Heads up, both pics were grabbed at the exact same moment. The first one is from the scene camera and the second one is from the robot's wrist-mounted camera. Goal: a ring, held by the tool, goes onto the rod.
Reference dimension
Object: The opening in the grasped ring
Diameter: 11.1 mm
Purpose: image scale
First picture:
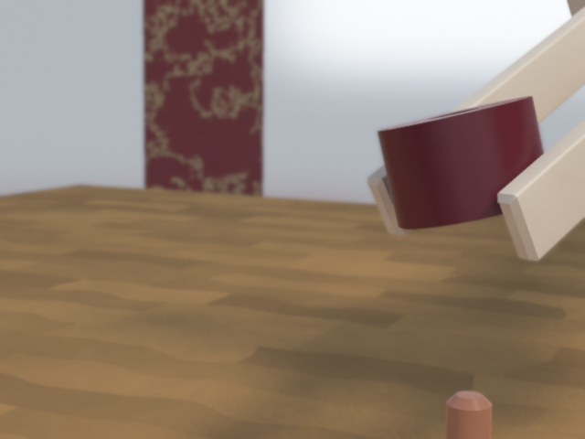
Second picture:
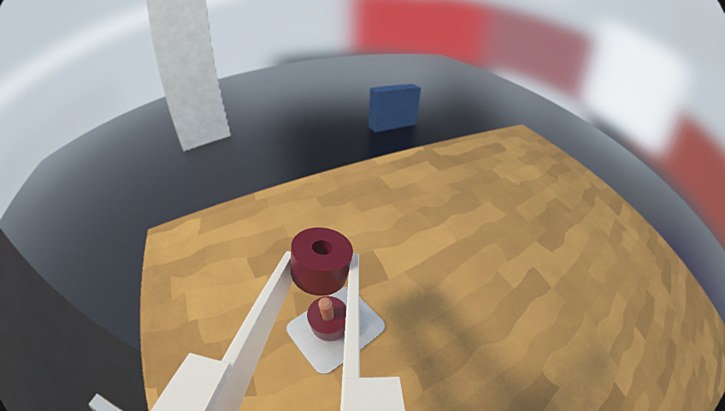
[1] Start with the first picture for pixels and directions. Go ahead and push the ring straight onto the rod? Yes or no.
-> No. Swing the ring's upper end 14 degrees right, pivoting on its leading end. Then slide it straight on.
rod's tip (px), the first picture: x=469, y=394
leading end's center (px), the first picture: x=474, y=210
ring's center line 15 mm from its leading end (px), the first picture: x=459, y=142
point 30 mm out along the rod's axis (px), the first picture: x=474, y=259
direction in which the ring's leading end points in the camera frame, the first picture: [0.22, 0.97, 0.09]
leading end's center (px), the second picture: x=318, y=273
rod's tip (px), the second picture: x=324, y=302
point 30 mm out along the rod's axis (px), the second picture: x=320, y=281
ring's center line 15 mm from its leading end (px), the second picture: x=321, y=255
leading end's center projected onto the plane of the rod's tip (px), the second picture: x=325, y=302
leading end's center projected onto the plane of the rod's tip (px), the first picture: x=468, y=394

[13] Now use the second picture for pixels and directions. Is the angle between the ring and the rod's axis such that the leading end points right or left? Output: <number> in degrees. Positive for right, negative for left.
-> -12

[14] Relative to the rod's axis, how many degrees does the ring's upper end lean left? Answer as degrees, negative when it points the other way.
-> -12
